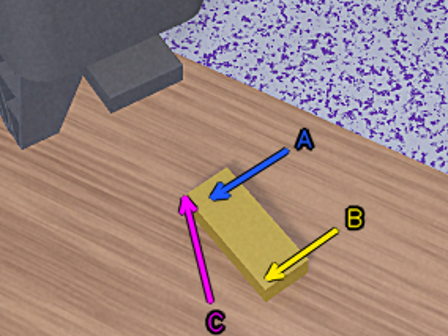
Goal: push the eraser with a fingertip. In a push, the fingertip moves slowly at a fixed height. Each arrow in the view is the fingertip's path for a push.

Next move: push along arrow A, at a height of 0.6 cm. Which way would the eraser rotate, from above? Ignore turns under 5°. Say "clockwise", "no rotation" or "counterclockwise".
counterclockwise
